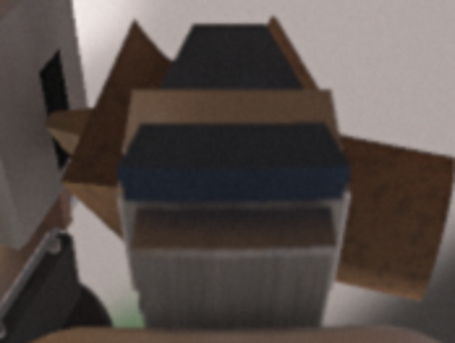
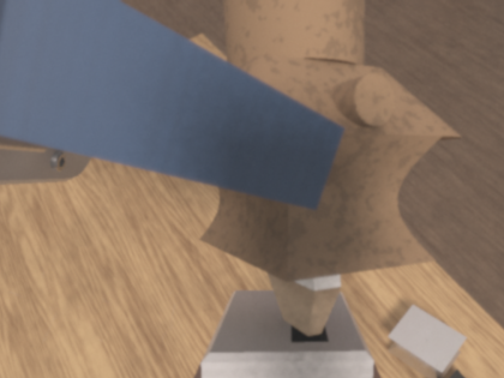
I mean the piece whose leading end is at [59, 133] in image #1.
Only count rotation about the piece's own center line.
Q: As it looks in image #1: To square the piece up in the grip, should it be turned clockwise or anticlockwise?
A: clockwise
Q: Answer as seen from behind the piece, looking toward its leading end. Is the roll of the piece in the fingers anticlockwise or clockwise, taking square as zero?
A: anticlockwise
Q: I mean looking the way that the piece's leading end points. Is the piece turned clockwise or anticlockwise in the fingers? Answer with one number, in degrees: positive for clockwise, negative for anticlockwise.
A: -24.5
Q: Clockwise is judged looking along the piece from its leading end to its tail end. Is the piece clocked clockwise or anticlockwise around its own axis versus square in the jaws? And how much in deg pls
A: clockwise, 24.5 degrees
